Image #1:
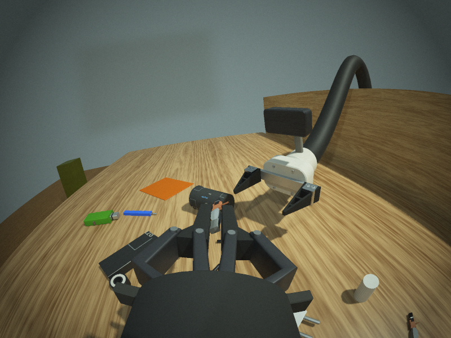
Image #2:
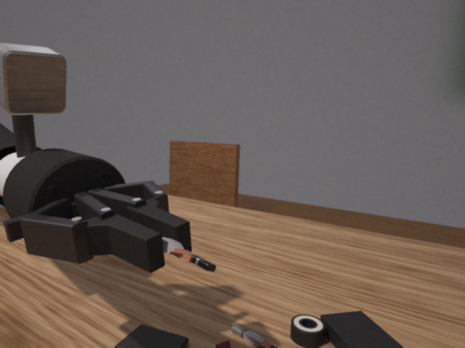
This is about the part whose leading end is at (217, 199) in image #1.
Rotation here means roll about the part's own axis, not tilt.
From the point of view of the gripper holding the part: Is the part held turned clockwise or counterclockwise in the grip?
counterclockwise

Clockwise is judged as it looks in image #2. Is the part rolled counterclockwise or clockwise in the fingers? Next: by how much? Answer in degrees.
clockwise, 30°

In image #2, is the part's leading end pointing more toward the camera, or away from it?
toward

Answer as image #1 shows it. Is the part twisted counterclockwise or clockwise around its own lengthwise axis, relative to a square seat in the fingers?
counterclockwise

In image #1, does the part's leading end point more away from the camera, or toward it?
away

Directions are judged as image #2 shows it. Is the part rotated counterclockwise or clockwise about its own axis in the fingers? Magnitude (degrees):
clockwise, 30°
